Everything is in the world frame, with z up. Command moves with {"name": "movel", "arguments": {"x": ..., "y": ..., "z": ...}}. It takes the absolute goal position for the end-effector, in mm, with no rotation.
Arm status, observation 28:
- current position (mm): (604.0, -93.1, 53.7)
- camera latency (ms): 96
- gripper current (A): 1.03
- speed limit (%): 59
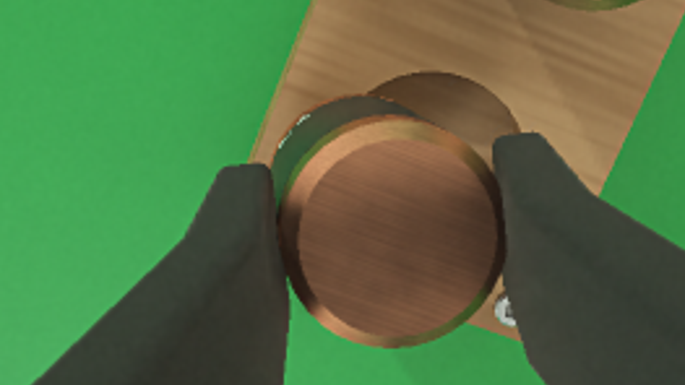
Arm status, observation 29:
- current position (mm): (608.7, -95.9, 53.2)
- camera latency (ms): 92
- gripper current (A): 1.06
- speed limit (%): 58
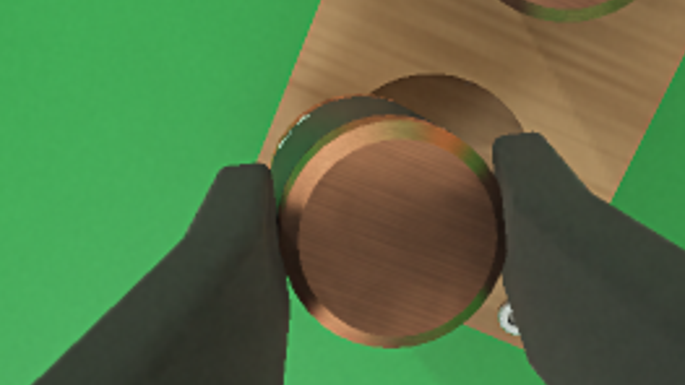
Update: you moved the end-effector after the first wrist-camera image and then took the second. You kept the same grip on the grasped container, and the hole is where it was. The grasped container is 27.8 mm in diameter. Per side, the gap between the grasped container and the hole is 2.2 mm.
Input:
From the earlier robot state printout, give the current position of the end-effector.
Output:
(608.7, -95.9, 53.2)
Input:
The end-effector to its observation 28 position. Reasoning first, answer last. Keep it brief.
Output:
Now at (608.7, -95.9, 53.2)
Move by (-4.7, 2.8, 0.5)
x: 608.7 - 4.7 = 604.0
y: -95.9 + 2.8 = -93.1
z: 53.2 + 0.5 = 53.7
Final answer: {"name": "movel", "arguments": {"x": 604.0, "y": -93.1, "z": 53.7}}
